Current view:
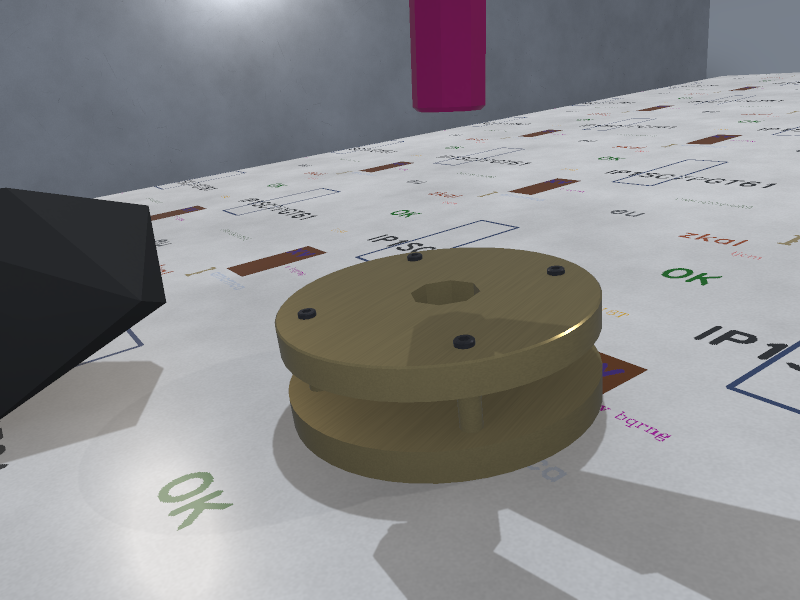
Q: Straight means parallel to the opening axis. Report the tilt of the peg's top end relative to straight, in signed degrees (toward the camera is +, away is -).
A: -2°

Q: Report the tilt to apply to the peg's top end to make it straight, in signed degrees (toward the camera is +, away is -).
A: +2°

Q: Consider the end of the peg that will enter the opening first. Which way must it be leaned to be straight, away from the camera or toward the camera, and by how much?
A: Away from the camera, 2°

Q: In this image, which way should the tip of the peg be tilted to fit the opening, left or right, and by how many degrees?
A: Right, 4 degrees

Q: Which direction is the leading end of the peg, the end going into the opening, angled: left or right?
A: left

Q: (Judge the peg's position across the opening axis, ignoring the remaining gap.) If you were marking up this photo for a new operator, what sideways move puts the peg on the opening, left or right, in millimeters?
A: Left, 5 mm

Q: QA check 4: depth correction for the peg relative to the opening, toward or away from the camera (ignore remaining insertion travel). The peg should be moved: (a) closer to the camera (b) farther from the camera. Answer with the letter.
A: b
